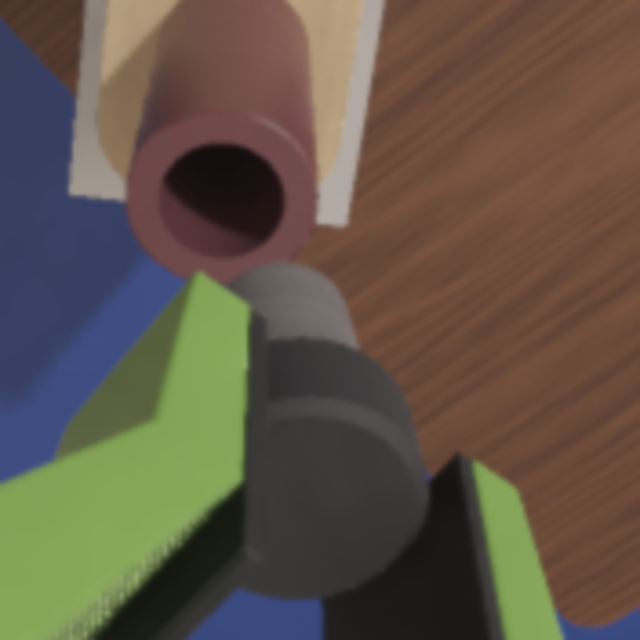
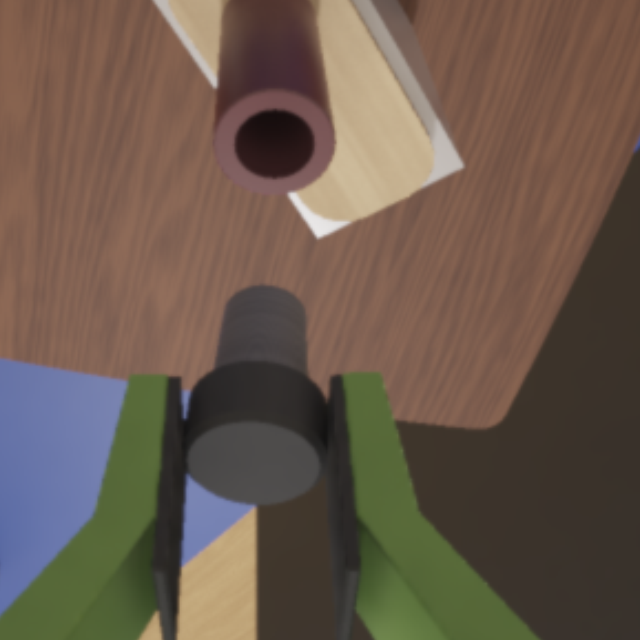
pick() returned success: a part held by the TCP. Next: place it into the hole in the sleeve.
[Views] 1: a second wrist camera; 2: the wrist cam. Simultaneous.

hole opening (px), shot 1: (221, 201)
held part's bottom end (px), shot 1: (279, 323)
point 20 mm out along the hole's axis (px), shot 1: (215, 281)
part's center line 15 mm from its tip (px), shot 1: (291, 413)
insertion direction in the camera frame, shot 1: [0.00, -0.51, 0.86]
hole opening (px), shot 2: (274, 144)
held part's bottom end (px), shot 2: (264, 316)
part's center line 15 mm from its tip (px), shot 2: (259, 389)
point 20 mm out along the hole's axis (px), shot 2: (277, 208)
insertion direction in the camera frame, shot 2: [0.01, -0.52, 0.86]
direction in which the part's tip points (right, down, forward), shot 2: [0.07, -0.54, 0.84]
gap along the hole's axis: 37.2 mm
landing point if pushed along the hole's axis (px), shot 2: (262, 180)
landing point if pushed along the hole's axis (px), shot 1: (278, 163)
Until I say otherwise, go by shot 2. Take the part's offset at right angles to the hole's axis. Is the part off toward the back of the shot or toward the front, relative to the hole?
Toward the back
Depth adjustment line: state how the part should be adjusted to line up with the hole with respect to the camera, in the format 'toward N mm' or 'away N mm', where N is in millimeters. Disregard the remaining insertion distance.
toward 7.4 mm
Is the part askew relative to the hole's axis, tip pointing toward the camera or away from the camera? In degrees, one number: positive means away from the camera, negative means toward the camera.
-1
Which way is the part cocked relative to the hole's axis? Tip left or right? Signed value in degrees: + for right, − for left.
4
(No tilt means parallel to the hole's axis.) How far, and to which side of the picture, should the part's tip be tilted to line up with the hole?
4° to the left
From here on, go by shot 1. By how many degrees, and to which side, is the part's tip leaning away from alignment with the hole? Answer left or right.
4 degrees, left
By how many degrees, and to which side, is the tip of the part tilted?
4° to the left
